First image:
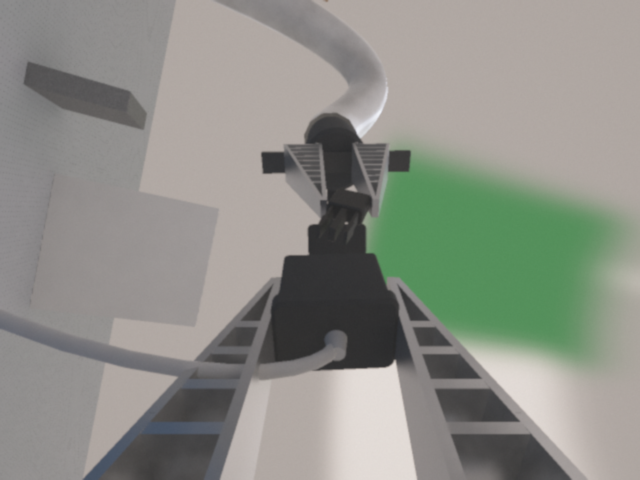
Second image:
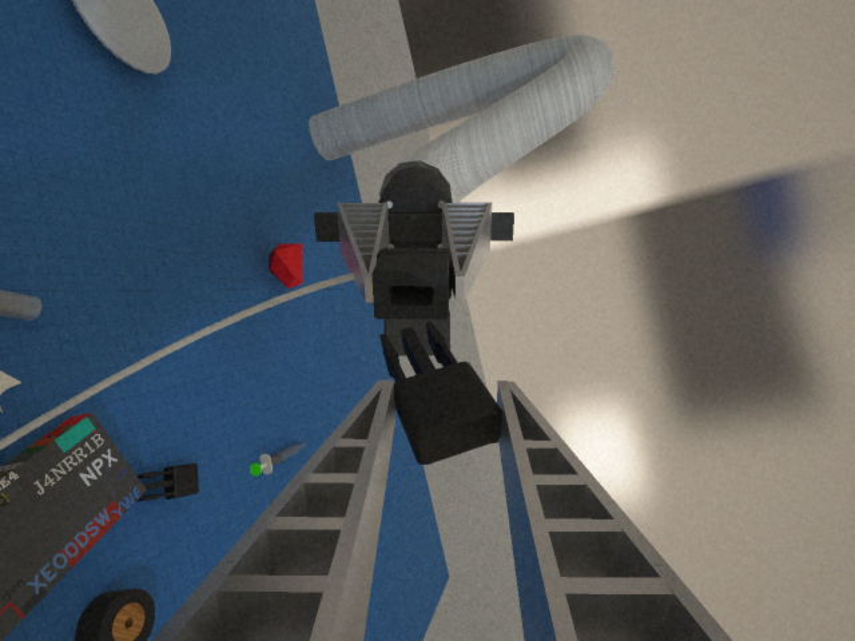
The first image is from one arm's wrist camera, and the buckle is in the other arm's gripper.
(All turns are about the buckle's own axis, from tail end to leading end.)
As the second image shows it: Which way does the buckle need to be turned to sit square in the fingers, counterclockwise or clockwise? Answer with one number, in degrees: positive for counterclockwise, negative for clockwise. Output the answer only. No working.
-6

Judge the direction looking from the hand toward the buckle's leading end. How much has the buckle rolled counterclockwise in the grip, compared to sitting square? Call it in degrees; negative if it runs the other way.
6
